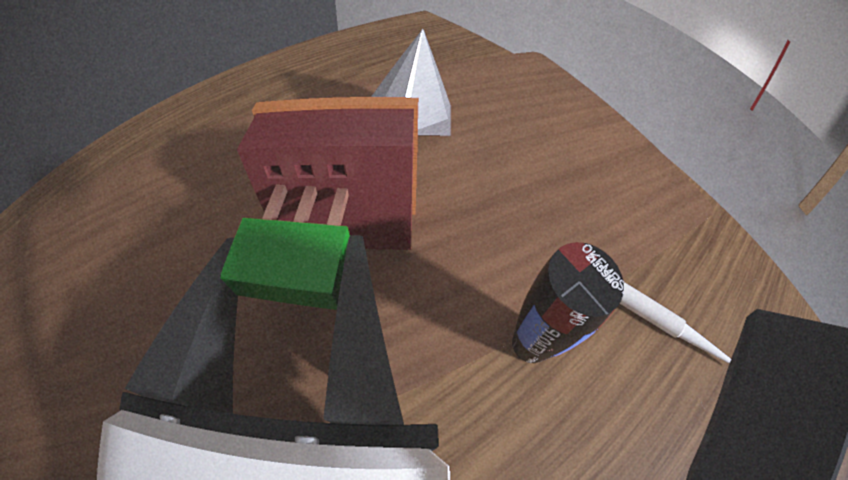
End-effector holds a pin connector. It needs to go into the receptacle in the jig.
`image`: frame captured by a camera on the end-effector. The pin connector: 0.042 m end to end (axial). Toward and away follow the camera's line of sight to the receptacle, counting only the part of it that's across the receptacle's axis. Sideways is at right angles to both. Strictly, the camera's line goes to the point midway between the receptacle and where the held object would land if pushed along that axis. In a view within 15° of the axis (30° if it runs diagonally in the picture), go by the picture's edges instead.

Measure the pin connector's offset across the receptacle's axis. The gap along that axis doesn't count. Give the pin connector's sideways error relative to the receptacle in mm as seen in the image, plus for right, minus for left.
+4.3 mm
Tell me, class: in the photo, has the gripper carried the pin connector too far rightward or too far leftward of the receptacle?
It has carried it too far rightward.
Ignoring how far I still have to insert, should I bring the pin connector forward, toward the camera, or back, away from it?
I should bring it forward.
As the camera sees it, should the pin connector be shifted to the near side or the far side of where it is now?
the near side
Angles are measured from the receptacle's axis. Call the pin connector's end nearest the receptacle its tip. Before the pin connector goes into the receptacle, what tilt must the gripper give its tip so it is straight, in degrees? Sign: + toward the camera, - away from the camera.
-4°
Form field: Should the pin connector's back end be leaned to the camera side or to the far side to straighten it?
The back end should be leaned 4° to the camera side.
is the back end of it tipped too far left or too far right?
left
